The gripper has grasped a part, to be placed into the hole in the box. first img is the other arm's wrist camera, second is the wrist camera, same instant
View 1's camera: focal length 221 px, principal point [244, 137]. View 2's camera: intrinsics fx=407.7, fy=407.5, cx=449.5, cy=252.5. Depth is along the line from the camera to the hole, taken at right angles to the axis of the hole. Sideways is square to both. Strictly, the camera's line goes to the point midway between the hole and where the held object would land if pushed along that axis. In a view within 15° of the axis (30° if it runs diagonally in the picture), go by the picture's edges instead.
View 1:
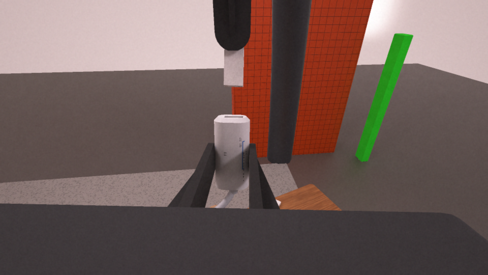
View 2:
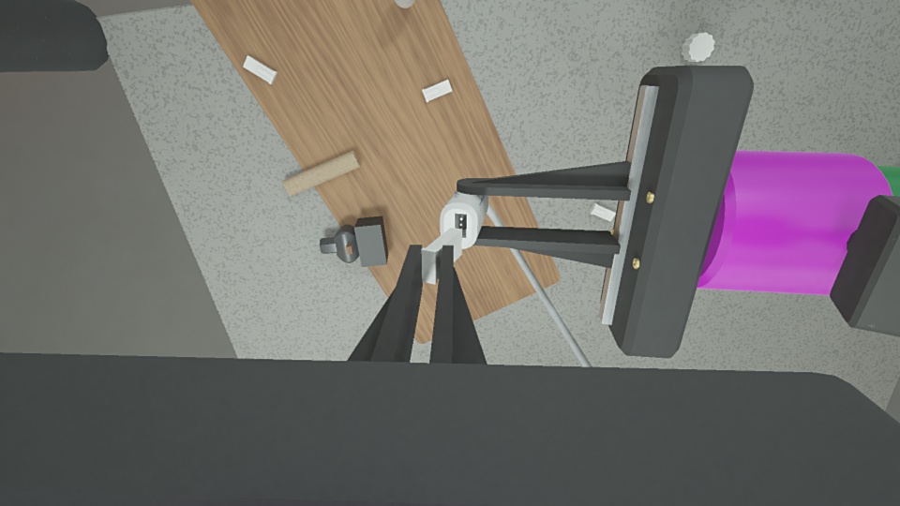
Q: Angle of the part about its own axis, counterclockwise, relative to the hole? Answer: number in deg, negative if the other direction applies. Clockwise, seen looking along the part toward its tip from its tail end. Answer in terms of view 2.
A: 0
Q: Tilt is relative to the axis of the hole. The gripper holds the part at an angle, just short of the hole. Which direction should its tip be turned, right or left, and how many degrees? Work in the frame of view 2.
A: Left, 10 degrees
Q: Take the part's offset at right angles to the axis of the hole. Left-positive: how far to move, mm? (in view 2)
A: 1.5 mm
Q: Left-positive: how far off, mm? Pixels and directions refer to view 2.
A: -1.5 mm
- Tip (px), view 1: [233, 86]
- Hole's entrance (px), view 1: [233, 116]
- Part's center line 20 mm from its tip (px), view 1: [234, 53]
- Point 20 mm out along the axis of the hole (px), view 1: [233, 85]
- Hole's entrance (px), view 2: [460, 225]
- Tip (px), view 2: [456, 240]
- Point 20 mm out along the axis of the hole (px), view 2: [452, 240]
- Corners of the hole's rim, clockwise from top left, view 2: [454, 213], [467, 214], [466, 238], [454, 237]
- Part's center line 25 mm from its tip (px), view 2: [433, 262]
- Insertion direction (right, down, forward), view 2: [0.20, -0.39, 0.90]
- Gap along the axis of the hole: 1.98 cm
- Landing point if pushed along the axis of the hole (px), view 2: [463, 226]
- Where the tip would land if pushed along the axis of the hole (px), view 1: [233, 117]
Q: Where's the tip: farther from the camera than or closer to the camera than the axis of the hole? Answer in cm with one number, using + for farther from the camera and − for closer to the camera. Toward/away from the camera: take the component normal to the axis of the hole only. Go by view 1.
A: -0.16
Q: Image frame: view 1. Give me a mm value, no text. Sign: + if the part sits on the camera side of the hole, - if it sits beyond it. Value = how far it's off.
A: 1.6
